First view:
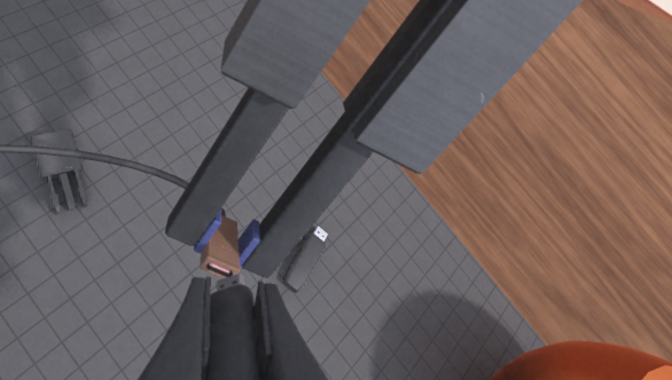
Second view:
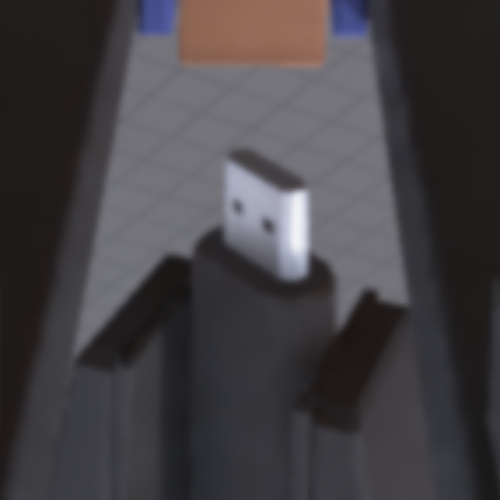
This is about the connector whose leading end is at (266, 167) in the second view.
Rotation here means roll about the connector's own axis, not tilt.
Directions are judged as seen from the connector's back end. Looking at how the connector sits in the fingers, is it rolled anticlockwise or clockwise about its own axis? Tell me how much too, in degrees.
anticlockwise, 28°

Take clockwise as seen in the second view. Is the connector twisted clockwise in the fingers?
yes

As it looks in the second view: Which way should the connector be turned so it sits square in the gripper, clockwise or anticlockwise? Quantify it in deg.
anticlockwise, 28°
